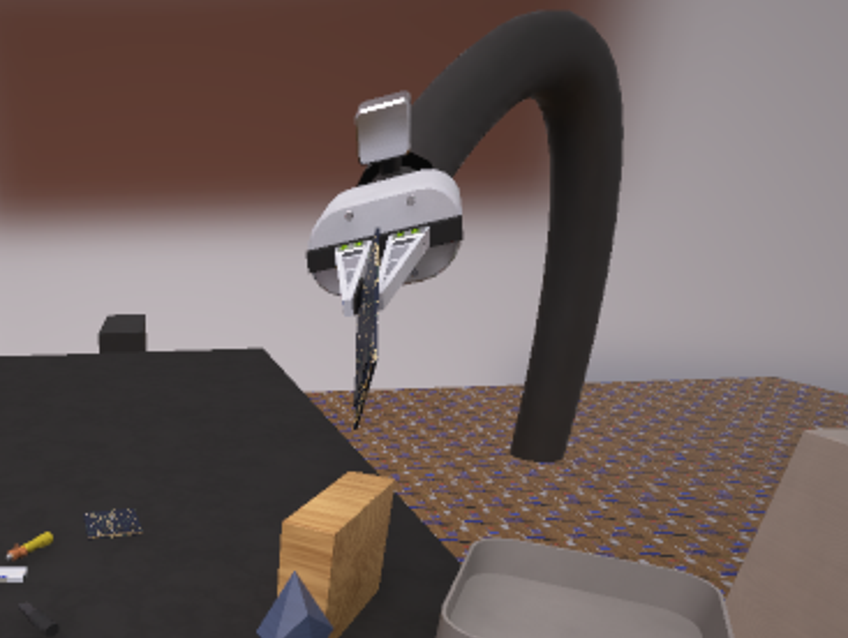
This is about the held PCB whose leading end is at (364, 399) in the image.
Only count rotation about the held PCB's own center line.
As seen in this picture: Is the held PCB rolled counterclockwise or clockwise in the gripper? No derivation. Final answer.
clockwise
